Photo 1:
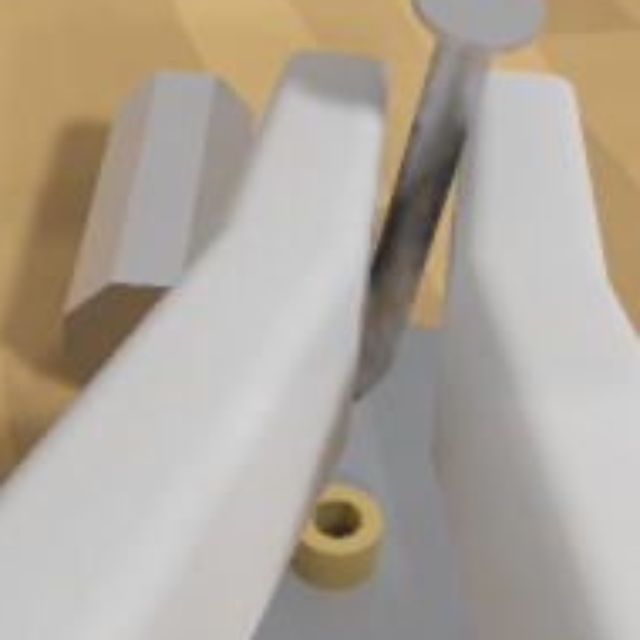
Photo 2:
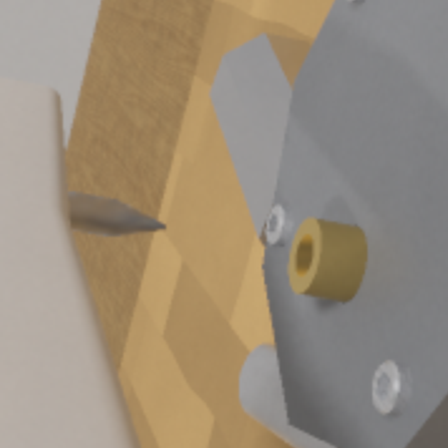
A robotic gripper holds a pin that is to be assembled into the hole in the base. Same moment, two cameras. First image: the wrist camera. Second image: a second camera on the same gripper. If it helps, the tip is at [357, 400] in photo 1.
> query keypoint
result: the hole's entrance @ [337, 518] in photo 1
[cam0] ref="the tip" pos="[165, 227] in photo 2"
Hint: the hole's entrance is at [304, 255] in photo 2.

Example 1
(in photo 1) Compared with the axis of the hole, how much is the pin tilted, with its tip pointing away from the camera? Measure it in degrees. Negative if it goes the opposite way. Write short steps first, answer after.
If it were straight, the pin would be seen about 46° from end-on
It's seen about 36° from end-on
Its rear end leans 46 - 36 = 10° towards the camera, so its tip points away from the camera
Answer: +10
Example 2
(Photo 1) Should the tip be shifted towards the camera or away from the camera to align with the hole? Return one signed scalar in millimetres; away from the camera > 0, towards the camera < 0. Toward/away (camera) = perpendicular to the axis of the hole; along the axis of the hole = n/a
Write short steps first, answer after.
Photo 1: tip at [357, 400], hole at [337, 518]
Photo 2: tip at [165, 227], hole at [304, 255]
Let g be the gap along the axis, d the offset away from photo 1's camera, and s the offset to the right in photo 1
s ≈ 0.6 mm
In photo 1 it looks 11.1 mm out along the axis: 0.67 g + 0.74 d = 11.1
In photo 2 it looks 15.7 mm out along the axis: 0.93 g + 0.3 d - 0.21 s = 15.7
Solving: g = 17.2 mm, d = -0.6 mm
Answer: +0.6
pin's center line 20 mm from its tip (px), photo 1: [397, 269]
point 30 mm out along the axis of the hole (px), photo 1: [362, 292]
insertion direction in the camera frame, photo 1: [-0.09, 0.81, 0.58]
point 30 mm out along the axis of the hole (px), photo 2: [56, 207]
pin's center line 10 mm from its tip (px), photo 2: [86, 213]
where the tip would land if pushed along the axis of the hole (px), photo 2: [307, 254]
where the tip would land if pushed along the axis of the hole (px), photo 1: [342, 524]
